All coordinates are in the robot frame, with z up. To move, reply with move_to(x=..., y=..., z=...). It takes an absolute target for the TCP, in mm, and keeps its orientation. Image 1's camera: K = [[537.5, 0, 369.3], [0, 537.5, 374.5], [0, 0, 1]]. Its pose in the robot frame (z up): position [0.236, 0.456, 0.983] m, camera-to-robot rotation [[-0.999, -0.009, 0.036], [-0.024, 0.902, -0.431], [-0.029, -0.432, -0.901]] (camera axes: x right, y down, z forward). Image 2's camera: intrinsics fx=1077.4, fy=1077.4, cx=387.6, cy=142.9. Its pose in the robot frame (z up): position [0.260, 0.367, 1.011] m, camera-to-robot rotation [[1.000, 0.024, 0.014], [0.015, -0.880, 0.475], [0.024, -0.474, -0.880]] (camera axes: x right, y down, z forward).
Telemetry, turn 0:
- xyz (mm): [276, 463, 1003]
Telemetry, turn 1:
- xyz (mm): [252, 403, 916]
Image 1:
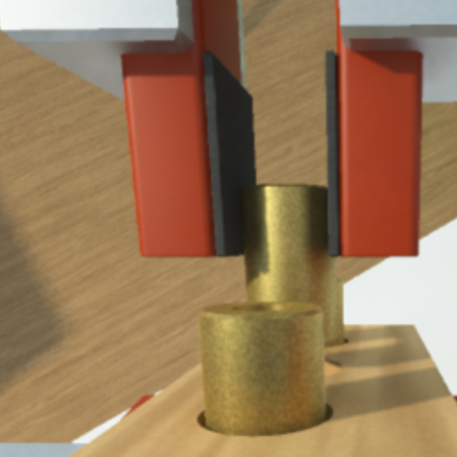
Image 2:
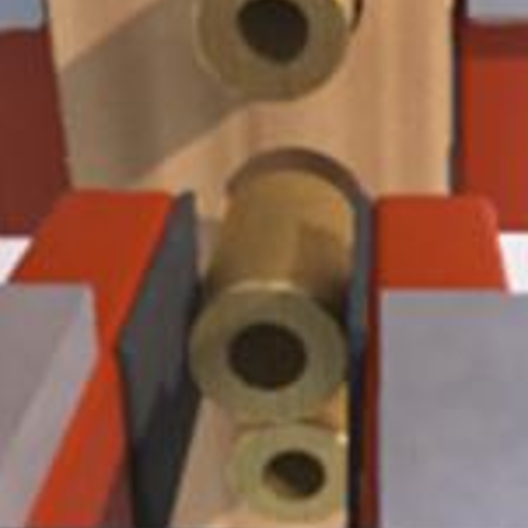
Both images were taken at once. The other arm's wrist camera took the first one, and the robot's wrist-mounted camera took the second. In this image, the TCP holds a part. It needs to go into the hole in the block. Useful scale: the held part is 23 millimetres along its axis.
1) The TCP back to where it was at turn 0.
move_to(x=276, y=463, z=1003)
